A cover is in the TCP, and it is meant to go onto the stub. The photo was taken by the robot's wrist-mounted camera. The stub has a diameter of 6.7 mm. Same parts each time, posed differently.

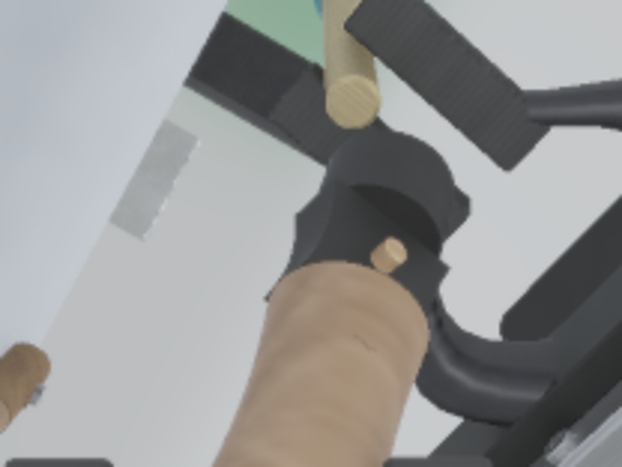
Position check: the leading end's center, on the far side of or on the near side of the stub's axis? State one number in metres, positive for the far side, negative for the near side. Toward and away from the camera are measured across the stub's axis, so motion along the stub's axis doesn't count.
0.0007
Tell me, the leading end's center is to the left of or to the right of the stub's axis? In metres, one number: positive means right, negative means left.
0.0029
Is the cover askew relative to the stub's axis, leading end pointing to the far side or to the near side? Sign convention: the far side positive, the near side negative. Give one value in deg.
-14

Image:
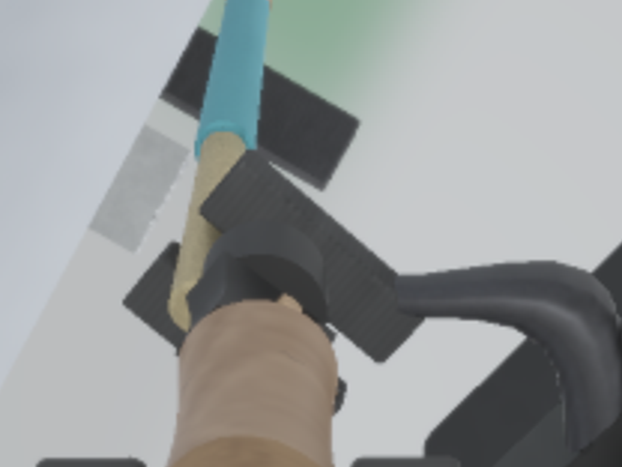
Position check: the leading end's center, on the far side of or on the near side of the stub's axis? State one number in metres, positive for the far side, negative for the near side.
-0.0048
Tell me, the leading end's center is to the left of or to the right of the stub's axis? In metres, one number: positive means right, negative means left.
0.0067
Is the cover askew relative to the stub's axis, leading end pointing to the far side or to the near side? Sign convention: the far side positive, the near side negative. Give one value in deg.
0
